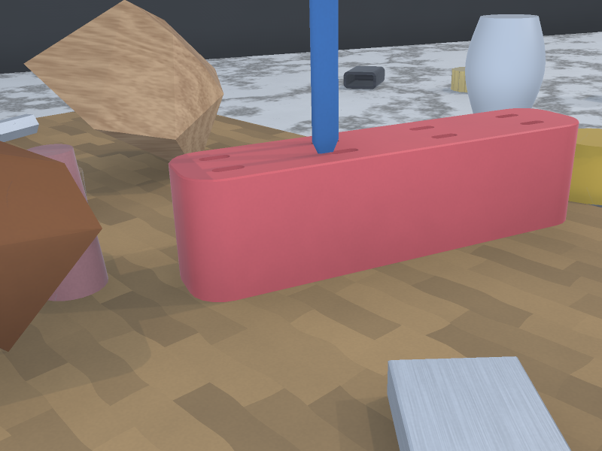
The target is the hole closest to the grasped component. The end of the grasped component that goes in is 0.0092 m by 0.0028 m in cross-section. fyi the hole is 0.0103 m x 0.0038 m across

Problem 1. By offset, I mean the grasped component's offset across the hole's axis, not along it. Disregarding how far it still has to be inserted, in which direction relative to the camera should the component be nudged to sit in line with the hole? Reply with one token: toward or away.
away

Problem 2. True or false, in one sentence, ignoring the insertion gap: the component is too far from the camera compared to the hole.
False, it is not too far from the camera.

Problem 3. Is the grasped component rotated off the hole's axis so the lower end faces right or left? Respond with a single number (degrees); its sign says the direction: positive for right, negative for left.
0
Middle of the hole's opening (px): (344, 151)
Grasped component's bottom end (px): (325, 152)
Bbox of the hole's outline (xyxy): [329, 148, 358, 154]
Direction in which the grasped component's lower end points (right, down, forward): [0.02, 0.93, 0.37]

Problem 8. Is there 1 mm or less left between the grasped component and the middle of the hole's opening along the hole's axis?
Yes
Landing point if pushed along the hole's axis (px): (325, 154)
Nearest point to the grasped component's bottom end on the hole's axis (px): (344, 149)
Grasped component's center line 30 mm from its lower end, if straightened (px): (324, 56)
